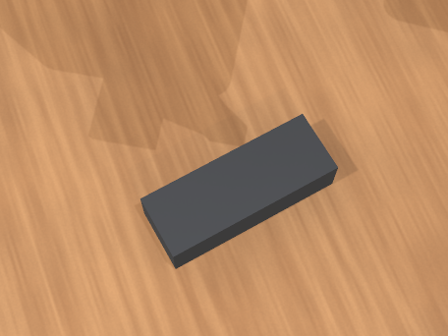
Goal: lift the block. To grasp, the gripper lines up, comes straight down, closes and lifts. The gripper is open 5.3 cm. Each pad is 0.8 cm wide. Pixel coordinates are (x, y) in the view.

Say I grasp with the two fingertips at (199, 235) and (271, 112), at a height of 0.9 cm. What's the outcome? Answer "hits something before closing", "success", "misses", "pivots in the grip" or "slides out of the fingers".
hits something before closing
